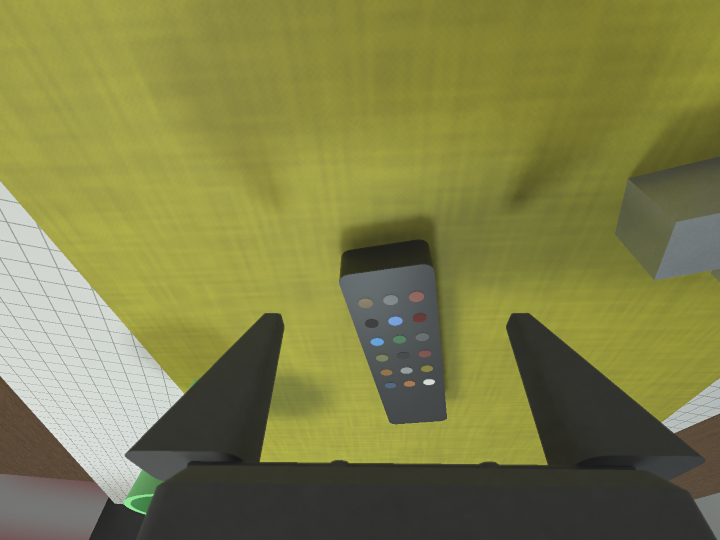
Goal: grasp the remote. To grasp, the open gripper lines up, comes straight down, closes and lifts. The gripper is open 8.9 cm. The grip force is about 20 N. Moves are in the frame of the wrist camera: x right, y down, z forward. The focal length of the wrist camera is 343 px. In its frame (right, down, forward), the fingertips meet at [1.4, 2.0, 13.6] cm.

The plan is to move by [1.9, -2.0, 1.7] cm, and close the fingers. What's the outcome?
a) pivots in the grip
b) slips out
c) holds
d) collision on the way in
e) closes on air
c

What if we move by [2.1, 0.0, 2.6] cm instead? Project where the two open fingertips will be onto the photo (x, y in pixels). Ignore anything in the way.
[339, 312] and [530, 312]

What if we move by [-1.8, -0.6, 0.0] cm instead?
[237, 304] and [461, 304]

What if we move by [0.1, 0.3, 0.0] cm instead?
[286, 328] and [511, 328]

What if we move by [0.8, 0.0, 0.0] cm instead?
[303, 320] and [528, 320]
